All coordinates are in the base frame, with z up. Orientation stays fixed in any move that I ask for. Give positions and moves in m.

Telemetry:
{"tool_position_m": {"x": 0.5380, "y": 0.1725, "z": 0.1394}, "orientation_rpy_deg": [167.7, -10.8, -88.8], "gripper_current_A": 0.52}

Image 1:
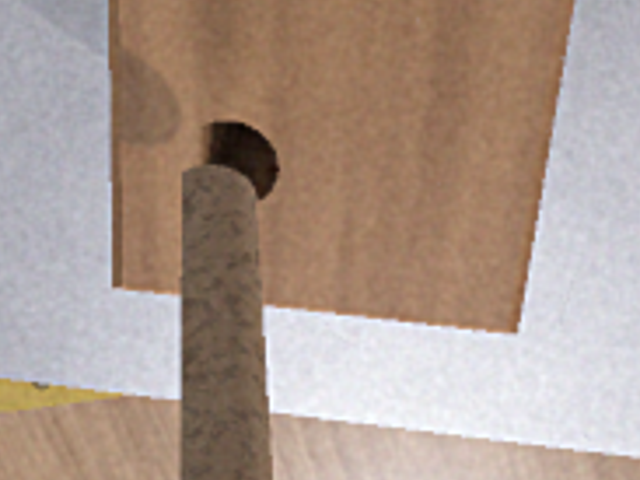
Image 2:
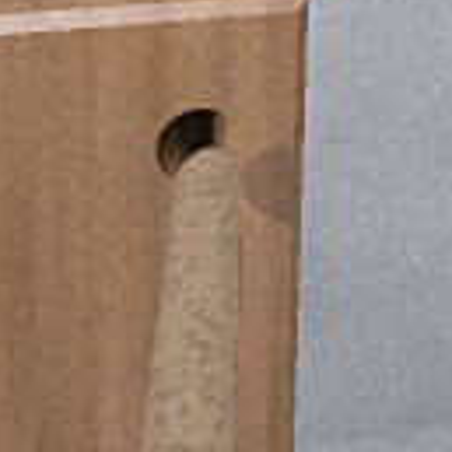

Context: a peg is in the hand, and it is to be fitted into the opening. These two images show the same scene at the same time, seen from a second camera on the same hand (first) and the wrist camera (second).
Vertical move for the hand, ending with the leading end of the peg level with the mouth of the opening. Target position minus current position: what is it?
{"x": 0.0000, "y": 0.0000, "z": -0.0075}
